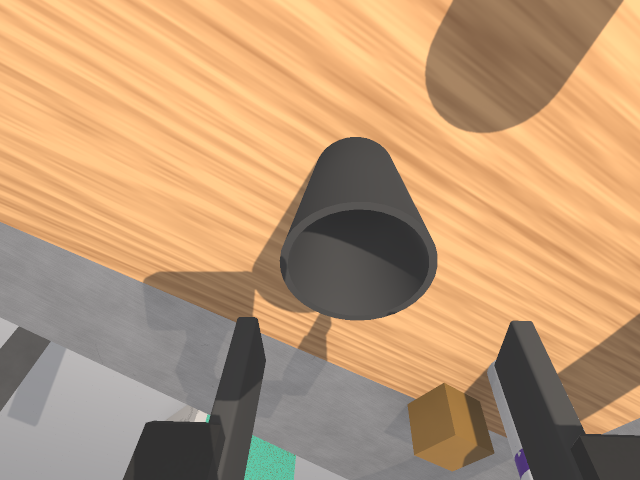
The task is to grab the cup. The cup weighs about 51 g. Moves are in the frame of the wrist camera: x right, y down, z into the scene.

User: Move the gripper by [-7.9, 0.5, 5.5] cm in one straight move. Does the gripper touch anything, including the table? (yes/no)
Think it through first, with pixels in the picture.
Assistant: Path of the gripper's tip: [379, 341] to [177, 319]
Height above the table: 13.8 cm to 10.1 cm
Nothing is in the way.
Answer: no
